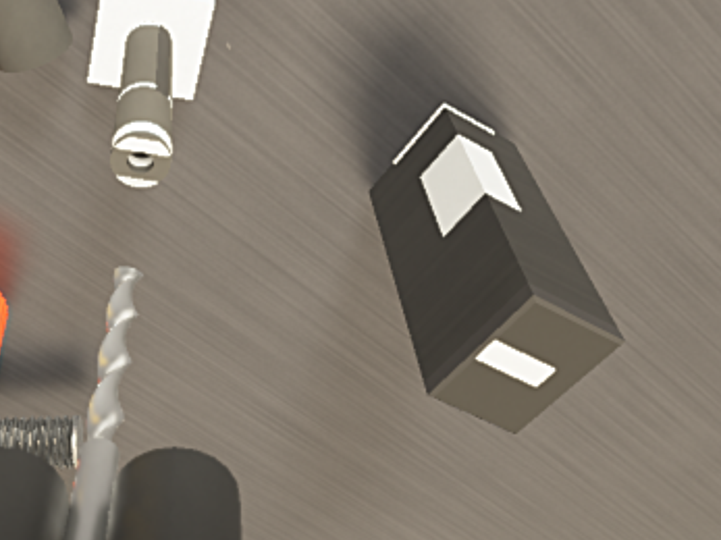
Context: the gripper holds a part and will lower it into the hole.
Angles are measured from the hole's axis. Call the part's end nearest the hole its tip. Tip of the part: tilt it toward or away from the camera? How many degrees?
Toward, 11°
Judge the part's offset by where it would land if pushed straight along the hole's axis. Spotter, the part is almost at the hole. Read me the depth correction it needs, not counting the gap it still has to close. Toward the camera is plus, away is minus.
-3.2 mm
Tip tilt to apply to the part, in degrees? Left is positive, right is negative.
+2°
